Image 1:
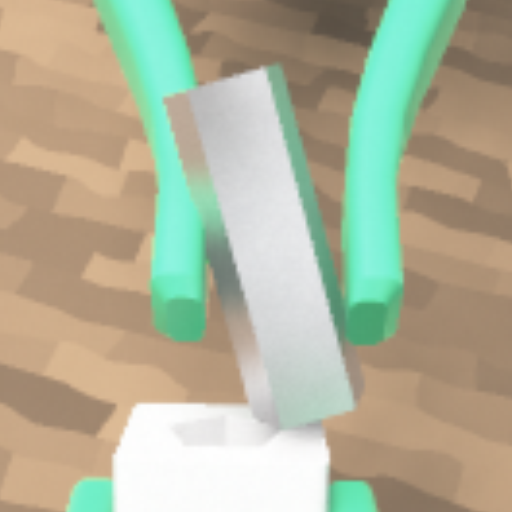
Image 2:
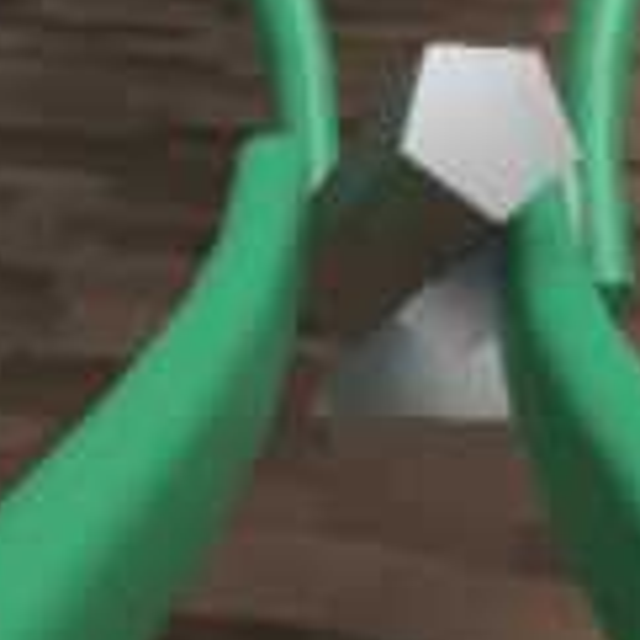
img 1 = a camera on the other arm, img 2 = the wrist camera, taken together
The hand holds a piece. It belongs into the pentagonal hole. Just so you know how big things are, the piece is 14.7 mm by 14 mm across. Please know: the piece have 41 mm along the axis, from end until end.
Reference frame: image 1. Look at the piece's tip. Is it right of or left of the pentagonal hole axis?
right

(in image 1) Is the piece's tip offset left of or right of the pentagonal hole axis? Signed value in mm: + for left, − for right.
-10.8

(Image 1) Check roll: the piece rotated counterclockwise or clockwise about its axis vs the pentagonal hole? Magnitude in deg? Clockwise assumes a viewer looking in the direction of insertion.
counterclockwise, 5°

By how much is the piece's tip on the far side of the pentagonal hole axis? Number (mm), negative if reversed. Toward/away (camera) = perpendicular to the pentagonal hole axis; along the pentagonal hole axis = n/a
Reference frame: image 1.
0.0

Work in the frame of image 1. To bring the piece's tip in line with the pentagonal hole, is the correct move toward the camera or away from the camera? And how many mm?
0.0 mm

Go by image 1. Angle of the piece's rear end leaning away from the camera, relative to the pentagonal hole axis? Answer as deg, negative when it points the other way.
-1

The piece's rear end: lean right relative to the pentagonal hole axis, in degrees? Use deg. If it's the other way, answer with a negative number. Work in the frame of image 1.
-16

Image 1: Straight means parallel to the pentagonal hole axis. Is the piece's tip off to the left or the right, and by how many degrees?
The right, 16°
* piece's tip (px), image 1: (312, 406)
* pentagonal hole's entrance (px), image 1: (224, 431)
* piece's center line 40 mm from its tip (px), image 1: (225, 89)
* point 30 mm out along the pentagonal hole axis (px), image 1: (227, 190)
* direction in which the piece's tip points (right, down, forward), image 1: [0.27, 0.94, 0.19]
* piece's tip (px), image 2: (348, 270)
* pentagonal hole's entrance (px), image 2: (456, 285)
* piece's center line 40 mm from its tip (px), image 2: (485, 128)
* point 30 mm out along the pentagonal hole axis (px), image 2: (471, 188)
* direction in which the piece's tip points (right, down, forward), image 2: [-0.28, 0.47, 0.84]
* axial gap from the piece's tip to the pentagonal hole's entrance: 3.6 mm
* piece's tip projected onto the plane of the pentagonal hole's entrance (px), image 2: (349, 280)
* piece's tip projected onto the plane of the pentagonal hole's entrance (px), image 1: (311, 434)

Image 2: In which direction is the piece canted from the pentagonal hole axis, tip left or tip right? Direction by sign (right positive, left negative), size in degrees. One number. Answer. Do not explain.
-16

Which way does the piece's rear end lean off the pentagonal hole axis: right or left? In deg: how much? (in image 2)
right, 16°
